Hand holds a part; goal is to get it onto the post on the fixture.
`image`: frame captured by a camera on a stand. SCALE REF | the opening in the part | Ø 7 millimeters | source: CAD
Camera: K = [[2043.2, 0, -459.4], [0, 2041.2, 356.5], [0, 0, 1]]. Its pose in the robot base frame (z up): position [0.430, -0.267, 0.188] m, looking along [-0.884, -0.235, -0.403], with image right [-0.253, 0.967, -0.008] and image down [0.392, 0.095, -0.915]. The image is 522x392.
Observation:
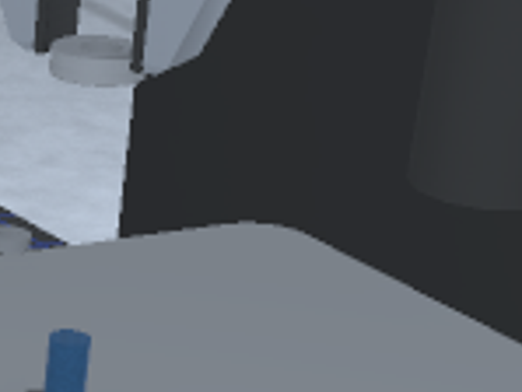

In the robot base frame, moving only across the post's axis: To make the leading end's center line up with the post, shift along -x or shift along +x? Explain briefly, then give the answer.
Move right ≈ 0.1 mm, along [0.02, 1.00, 0.00]
Move to the far side ≈ -6.1 mm, along [-1.00, 0.02, 0.00]
x: 0.1 × 0.02 + -6.1 × -1.0 = 6.1 mm
=> +x
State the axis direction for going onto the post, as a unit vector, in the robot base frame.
[0.00, 0.00, -1.00]
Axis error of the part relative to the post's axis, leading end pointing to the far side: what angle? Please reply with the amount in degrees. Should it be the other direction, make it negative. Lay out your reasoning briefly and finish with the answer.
Leading end at [96, 74]
10 mm back along its center line: [103, 9]
If it were straight, that would be at [103, 9]
The difference has a component of 0.0 px to the far side
At about 1.62 px/mm, that's 0.0 / 1.62 = 0.0 mm
Its top leans asin(0.0 / 10) = 0° that way
=> 0
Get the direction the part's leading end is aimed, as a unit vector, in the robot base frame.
[0.00, 0.00, -1.00]
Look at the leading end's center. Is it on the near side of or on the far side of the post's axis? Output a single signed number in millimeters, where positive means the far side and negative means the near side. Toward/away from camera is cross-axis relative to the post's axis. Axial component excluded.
6.1
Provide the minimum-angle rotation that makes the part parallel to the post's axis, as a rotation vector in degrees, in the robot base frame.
[0, 0, 0]
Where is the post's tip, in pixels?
[70, 337]
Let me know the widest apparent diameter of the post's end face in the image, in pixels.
42 px
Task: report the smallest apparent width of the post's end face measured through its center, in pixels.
16 px
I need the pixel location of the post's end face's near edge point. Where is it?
[69, 345]
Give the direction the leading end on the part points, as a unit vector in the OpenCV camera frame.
[0.01, 0.92, 0.40]
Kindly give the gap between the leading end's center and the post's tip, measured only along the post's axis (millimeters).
40.8 mm
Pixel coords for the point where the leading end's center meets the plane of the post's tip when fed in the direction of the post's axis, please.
[70, 322]
